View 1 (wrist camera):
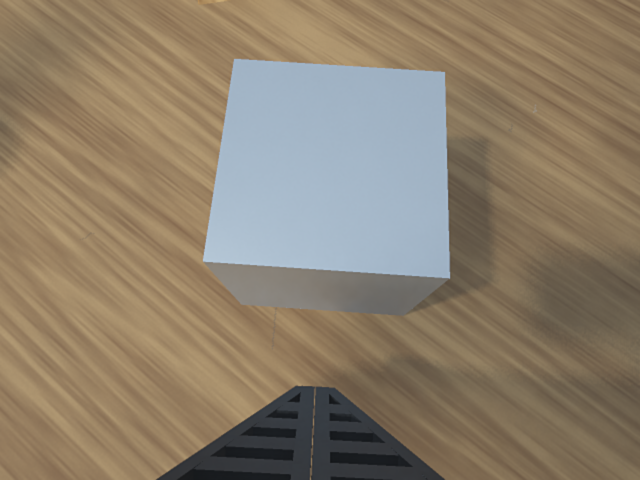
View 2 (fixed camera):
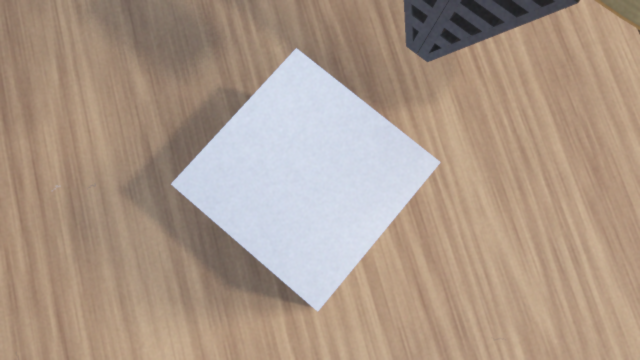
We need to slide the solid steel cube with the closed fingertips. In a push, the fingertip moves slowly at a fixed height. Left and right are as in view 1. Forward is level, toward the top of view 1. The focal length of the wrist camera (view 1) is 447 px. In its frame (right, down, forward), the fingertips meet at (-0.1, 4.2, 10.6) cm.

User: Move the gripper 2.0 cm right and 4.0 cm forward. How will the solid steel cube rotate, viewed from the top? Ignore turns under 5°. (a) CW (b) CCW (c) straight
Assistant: b

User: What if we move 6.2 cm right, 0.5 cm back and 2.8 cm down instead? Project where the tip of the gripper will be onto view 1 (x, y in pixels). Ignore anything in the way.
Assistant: (522, 427)
